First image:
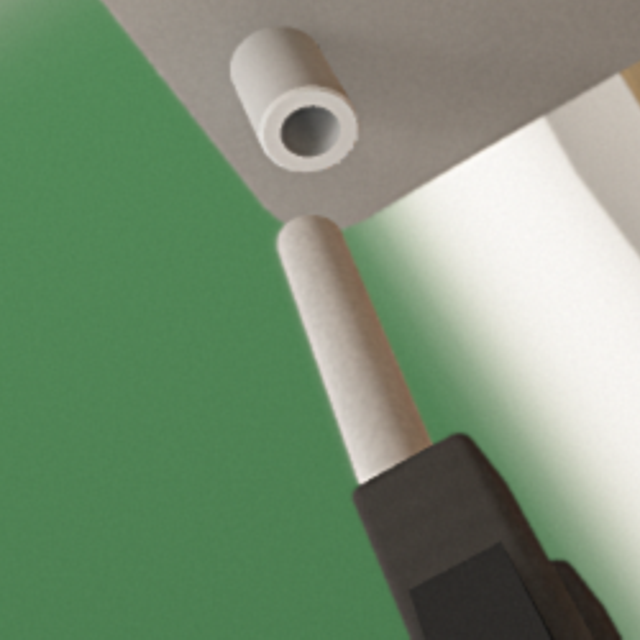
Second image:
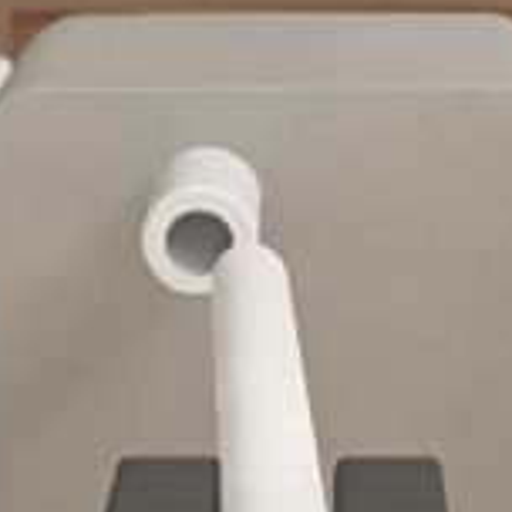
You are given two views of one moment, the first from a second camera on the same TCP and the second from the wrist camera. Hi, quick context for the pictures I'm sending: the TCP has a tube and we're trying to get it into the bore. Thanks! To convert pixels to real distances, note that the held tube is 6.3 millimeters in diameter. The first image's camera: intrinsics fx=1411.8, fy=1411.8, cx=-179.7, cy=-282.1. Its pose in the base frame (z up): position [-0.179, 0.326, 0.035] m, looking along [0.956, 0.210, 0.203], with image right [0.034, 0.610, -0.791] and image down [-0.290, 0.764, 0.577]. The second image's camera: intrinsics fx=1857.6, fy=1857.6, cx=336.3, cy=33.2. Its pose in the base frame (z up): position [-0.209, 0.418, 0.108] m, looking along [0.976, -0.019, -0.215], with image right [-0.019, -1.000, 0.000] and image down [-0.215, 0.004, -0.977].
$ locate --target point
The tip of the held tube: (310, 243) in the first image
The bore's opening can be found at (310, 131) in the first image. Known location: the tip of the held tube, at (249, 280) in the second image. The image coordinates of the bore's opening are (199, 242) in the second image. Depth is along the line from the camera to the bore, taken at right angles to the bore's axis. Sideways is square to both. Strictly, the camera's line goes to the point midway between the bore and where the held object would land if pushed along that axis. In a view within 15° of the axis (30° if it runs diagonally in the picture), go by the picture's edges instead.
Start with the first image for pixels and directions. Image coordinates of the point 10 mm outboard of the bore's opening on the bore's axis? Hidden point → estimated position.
(338, 185)
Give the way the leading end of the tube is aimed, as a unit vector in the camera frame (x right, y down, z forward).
[0.09, -0.26, 0.96]
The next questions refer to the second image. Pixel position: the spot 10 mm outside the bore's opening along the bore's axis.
(193, 278)
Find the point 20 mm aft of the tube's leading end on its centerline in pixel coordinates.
(258, 365)
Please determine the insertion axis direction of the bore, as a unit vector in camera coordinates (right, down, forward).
[-0.02, -0.21, 0.98]
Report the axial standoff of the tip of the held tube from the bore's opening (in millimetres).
22.0
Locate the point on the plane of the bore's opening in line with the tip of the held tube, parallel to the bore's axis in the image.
(255, 201)
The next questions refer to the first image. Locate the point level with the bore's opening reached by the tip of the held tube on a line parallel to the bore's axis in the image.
(252, 117)
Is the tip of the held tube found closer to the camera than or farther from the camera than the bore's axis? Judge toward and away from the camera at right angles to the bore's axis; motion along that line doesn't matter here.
closer
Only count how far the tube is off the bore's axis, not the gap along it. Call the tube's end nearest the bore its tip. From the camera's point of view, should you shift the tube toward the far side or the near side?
The far side
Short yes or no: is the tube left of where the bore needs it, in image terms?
Yes
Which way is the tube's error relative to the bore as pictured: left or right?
Left
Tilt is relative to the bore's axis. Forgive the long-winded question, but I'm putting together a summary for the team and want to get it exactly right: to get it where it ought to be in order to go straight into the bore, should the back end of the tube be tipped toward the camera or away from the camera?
Away
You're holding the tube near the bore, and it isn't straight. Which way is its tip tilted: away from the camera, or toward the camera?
away
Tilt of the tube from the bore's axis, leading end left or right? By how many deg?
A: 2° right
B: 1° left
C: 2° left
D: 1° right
A
